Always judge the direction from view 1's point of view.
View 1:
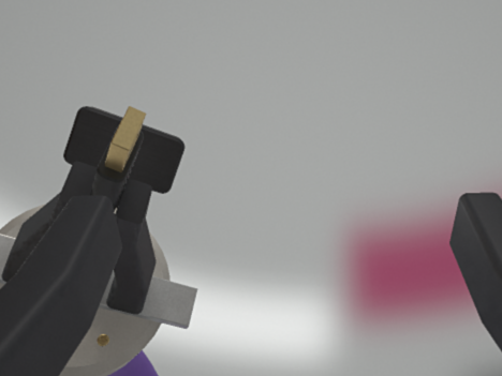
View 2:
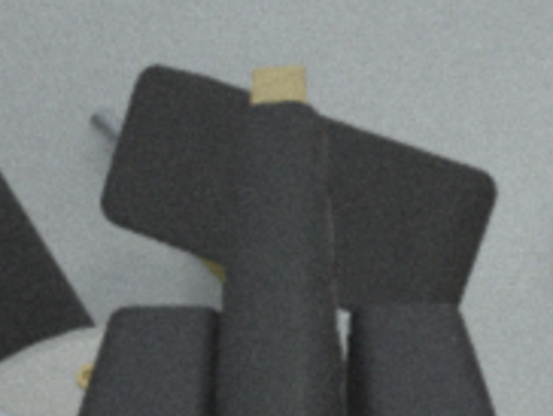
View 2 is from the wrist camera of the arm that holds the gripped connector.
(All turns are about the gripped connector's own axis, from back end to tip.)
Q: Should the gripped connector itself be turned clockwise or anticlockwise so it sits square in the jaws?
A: Anticlockwise
